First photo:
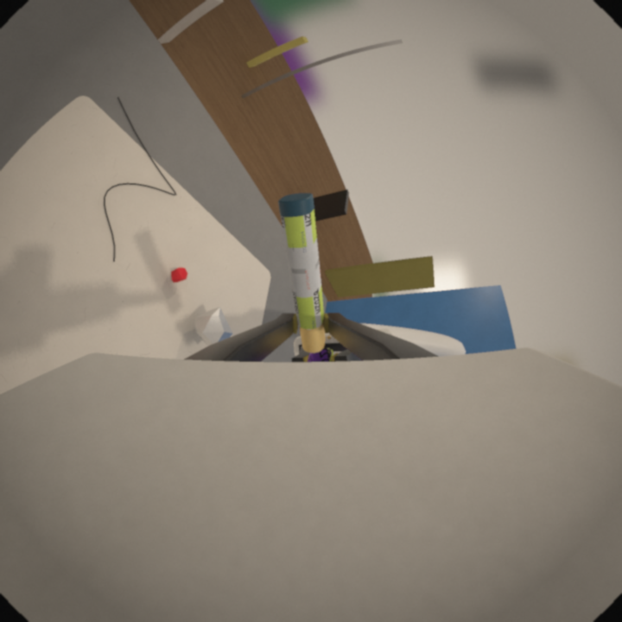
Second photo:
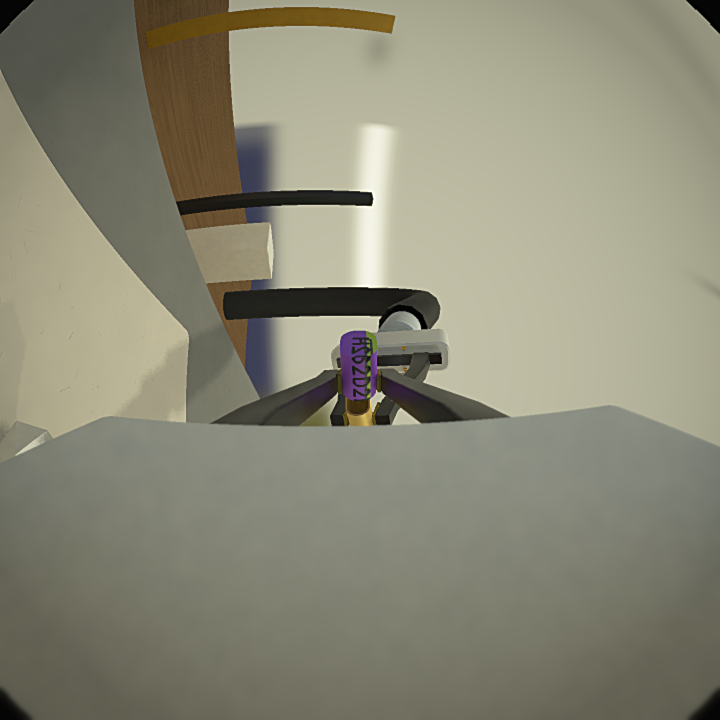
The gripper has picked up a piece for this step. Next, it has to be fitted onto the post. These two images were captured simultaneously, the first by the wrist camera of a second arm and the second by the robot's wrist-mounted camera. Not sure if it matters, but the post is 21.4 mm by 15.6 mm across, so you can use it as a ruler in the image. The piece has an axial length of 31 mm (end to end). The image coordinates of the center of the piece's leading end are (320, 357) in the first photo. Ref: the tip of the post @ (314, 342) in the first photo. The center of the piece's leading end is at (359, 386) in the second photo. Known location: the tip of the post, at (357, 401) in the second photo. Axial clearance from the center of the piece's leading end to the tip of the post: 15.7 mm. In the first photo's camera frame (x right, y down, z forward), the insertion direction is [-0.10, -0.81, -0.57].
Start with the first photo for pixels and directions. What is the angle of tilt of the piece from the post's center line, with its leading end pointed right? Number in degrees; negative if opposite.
-5

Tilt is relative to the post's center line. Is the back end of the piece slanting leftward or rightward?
It slants rightward.

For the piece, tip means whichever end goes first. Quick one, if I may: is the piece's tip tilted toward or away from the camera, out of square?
Away

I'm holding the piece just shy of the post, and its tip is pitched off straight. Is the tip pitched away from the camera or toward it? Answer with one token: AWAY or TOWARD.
AWAY

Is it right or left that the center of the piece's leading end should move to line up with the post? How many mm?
3 mm left

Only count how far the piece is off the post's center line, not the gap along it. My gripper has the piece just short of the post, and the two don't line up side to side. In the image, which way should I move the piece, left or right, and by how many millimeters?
Left, 3 mm

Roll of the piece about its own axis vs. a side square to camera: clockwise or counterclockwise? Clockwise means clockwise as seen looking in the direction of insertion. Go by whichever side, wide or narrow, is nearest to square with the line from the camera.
Counterclockwise
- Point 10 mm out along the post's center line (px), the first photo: (315, 352)
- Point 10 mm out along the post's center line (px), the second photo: (355, 391)
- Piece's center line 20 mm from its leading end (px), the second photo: (358, 359)
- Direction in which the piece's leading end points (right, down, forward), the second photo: [0.01, 0.79, 0.61]
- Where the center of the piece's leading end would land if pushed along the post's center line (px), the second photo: (362, 401)
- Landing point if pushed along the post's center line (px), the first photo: (318, 342)

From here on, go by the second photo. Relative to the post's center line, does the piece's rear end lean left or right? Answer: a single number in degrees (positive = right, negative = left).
8
